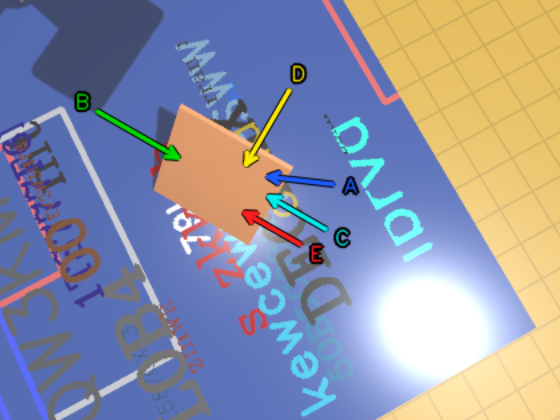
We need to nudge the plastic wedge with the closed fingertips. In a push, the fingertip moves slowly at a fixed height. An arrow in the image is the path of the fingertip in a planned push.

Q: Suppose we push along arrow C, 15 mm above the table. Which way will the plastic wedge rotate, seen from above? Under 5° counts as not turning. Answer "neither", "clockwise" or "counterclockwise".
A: neither
